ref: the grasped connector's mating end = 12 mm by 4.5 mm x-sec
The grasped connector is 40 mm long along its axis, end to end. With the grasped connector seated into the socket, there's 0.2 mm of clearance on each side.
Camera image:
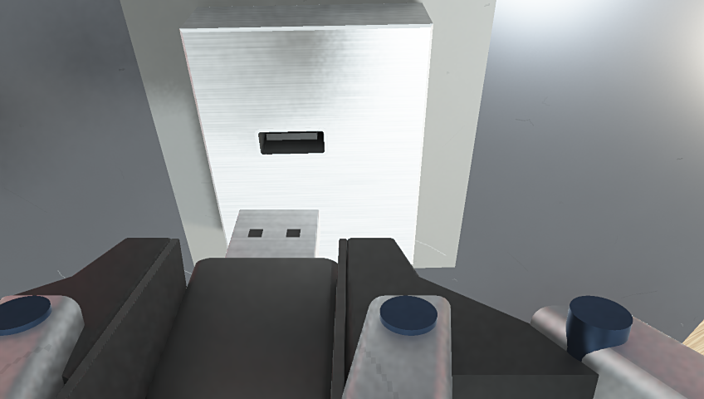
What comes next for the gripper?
It's lined up and straight, so slide it straight in.
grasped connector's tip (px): [280, 220]
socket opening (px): [291, 142]
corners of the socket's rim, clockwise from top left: [257, 132], [323, 130], [324, 153], [260, 154]
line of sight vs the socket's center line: 30°
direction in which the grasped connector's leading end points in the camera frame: [0.00, -0.59, 0.81]
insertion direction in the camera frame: [-0.02, -0.59, 0.80]
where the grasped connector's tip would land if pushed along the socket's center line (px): [292, 142]
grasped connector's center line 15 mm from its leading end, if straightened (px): [269, 294]
